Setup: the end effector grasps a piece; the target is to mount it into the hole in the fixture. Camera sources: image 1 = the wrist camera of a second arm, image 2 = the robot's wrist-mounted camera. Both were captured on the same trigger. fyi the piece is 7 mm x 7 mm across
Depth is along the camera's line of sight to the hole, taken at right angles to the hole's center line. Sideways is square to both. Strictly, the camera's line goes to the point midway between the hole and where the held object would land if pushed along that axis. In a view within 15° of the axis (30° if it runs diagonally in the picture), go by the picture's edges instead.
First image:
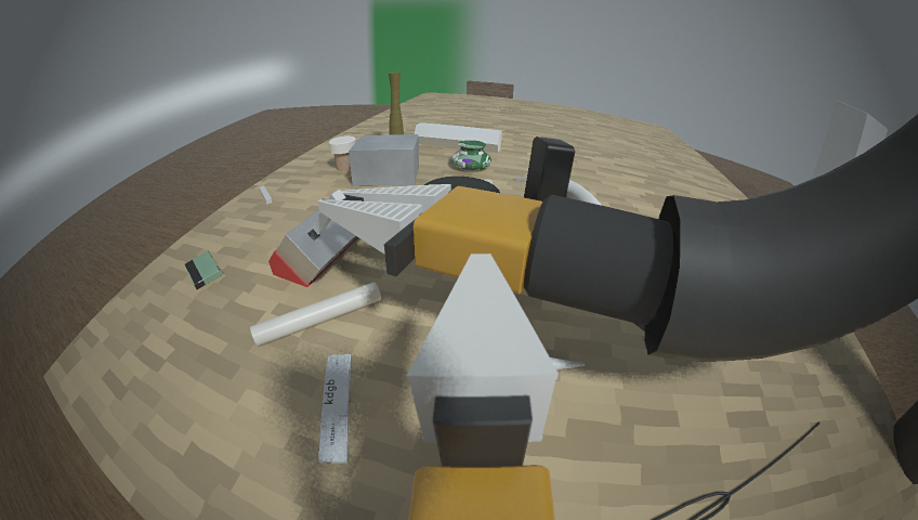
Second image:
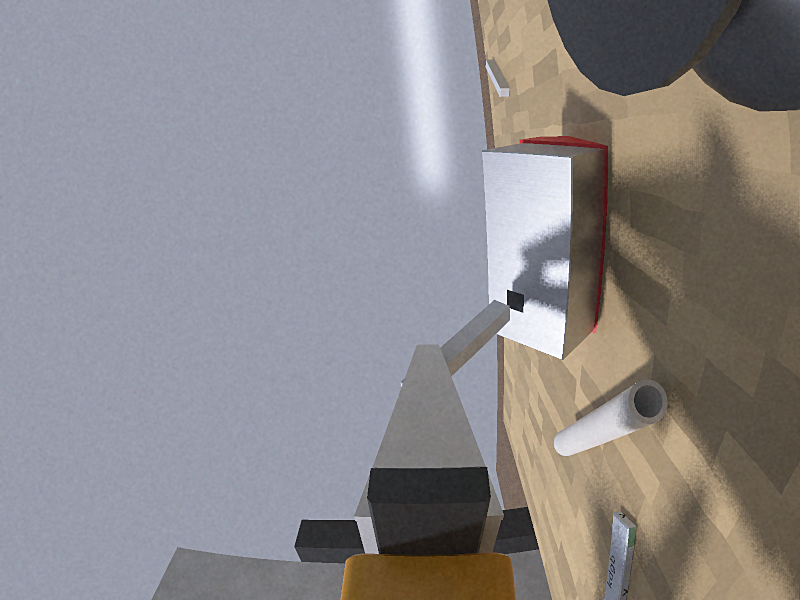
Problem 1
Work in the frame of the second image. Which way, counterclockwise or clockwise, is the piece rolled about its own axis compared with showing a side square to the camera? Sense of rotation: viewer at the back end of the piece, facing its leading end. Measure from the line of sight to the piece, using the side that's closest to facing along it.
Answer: Counterclockwise
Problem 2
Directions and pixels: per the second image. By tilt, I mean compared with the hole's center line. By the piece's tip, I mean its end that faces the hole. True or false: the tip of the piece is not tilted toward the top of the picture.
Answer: False
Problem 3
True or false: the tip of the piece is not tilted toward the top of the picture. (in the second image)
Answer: False
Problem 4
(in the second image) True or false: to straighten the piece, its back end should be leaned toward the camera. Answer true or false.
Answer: true
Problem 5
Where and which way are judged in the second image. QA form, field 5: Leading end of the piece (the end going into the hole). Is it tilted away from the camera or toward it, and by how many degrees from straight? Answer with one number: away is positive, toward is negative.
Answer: -7°
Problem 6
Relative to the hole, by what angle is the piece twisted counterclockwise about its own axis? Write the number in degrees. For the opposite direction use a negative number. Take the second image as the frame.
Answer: -5
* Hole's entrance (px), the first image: (313, 234)
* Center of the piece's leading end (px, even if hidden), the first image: (318, 228)
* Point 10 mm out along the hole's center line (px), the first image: (318, 227)
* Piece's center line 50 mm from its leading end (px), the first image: (338, 196)
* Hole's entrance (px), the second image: (515, 301)
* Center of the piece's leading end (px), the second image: (502, 309)
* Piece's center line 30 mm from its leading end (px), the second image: (452, 356)
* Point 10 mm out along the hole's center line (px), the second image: (500, 311)
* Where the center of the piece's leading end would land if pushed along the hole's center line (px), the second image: (515, 300)
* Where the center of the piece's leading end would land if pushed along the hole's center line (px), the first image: (314, 234)
